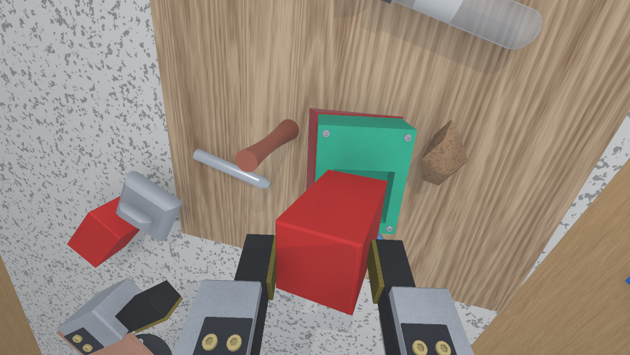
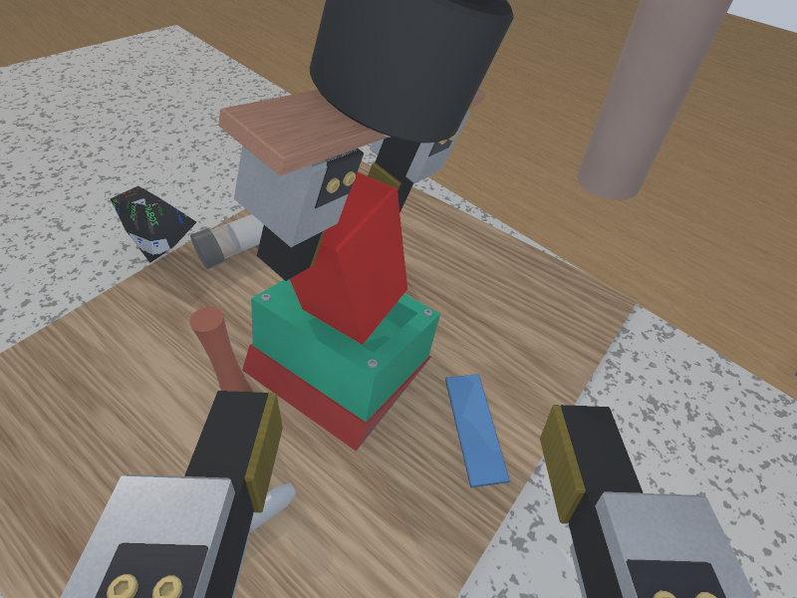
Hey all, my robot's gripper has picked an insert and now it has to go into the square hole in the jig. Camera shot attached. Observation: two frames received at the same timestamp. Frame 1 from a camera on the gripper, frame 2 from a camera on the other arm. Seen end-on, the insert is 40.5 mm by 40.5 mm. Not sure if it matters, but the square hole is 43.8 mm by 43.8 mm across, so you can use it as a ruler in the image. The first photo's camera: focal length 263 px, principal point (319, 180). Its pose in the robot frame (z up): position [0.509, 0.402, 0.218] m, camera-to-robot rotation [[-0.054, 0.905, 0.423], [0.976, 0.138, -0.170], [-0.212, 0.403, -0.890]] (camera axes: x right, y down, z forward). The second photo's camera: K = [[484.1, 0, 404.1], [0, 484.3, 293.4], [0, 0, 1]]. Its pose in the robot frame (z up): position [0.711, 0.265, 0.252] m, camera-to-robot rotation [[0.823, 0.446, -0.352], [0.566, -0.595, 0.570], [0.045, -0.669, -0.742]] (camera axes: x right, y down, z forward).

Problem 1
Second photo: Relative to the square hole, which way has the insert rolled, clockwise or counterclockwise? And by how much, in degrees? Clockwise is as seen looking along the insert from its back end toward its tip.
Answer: 0.0°
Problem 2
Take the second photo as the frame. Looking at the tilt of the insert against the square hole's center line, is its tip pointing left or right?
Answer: Right
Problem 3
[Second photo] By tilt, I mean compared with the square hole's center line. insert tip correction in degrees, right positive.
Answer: -12.6
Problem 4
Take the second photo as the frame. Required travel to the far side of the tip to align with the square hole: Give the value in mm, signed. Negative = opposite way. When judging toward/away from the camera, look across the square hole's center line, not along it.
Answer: +4.3
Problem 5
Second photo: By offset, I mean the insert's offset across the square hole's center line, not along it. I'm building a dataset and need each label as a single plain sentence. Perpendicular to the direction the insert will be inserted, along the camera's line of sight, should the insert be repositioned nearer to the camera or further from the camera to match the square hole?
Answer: It should be repositioned further from the camera.
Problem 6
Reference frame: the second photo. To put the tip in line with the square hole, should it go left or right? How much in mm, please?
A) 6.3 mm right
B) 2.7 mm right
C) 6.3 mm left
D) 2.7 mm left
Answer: A
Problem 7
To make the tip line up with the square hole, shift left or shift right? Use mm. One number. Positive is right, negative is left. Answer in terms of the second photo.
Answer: +6.3
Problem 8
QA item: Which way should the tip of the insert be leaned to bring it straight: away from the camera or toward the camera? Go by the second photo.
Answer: The tip should be leaned 17.8° toward the camera.
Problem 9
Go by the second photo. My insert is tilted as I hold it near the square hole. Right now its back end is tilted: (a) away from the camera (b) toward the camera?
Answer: b
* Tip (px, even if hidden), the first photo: (353, 201)
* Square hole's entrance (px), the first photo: (360, 197)
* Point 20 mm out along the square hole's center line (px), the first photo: (365, 211)
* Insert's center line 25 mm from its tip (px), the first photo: (343, 218)
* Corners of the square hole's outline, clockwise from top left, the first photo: (333, 168), (395, 171), (385, 223), (329, 220)
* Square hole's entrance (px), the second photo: (365, 313)
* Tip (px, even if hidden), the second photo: (355, 300)
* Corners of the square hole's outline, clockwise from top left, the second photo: (309, 313), (358, 280), (418, 313), (373, 352)
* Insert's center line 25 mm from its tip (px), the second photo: (348, 272)
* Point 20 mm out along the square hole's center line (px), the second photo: (369, 284)
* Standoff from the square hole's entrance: 11.5 mm
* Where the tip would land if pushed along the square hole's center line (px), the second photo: (353, 316)
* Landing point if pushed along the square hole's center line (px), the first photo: (351, 193)
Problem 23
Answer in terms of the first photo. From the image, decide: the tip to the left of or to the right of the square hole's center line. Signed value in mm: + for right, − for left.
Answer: -5.5
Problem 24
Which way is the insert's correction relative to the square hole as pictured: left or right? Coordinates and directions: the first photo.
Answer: Right
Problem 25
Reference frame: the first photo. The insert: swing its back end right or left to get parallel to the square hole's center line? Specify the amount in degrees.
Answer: 19.7° right
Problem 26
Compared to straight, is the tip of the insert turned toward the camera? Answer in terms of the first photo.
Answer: No
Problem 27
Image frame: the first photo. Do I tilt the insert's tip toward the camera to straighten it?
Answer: Yes.
